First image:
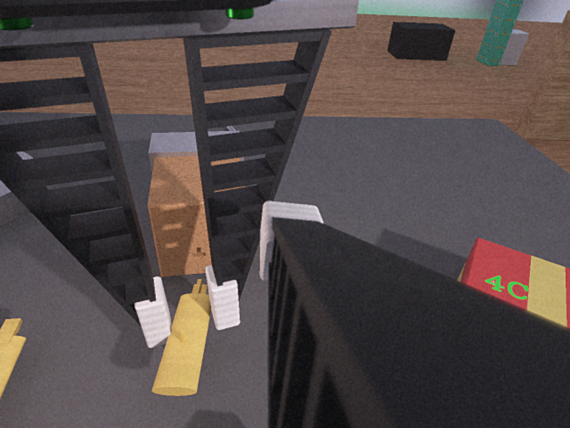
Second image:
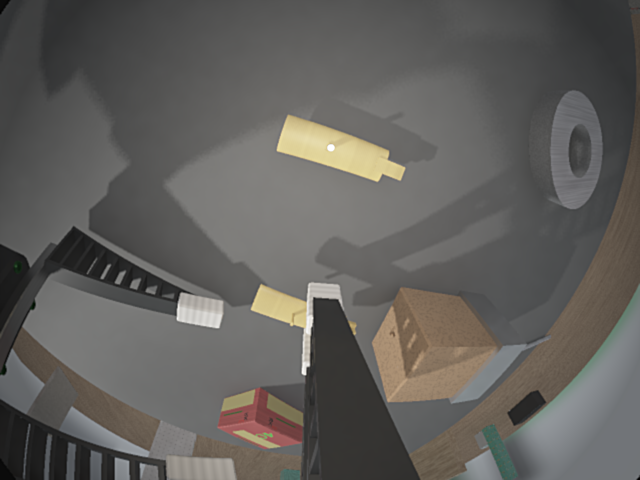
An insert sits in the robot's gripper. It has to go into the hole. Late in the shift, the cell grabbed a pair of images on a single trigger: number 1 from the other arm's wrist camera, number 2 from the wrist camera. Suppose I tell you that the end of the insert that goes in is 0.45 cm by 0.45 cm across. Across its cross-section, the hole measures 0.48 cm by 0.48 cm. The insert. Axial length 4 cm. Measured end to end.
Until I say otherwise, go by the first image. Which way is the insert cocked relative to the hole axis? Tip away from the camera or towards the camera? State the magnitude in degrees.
0 deg

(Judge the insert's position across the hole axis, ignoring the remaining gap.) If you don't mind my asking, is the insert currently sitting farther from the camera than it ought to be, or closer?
closer

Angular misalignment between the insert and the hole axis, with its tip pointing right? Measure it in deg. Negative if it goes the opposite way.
11

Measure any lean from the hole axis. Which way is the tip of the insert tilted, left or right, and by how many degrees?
Right, 11 degrees
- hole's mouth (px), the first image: (198, 252)
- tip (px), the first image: (200, 283)
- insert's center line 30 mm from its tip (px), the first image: (182, 358)
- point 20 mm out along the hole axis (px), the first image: (199, 290)
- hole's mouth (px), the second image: (393, 332)
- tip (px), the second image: (354, 330)
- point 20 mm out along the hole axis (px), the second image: (348, 327)
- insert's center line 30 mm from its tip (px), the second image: (281, 307)
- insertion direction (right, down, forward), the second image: [0.96, 0.23, 0.15]
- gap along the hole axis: 17.6 mm
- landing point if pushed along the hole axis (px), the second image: (393, 334)
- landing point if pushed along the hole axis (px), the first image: (199, 250)

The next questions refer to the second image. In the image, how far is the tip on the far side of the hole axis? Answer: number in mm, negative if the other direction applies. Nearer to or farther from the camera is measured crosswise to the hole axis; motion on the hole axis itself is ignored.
-0.6

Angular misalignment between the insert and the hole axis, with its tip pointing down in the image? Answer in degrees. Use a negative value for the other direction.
8

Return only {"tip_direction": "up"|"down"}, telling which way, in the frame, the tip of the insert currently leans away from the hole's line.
{"tip_direction": "down"}
